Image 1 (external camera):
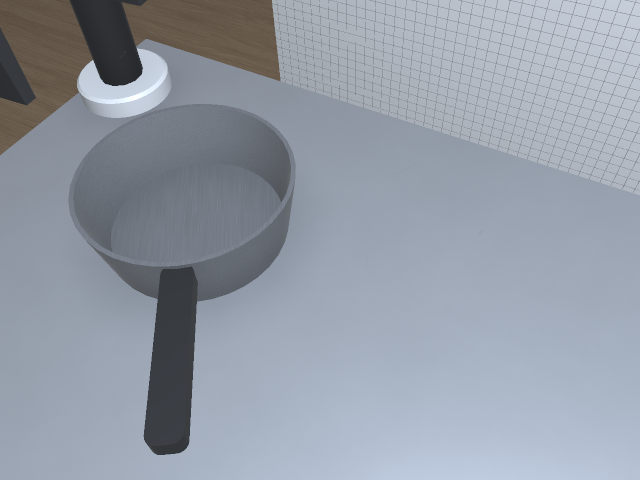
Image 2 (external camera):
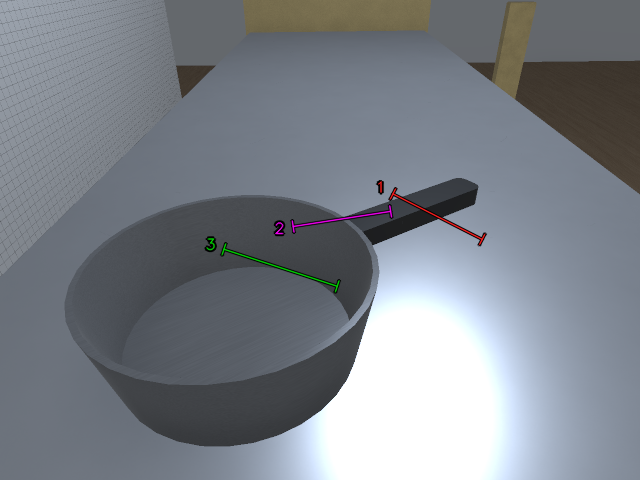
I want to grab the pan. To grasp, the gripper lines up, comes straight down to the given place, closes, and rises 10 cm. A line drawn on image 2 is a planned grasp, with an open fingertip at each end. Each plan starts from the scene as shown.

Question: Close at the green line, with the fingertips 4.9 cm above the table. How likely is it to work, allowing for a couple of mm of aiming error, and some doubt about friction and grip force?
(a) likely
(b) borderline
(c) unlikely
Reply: c

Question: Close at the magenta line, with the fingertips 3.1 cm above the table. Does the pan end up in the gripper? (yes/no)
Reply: no
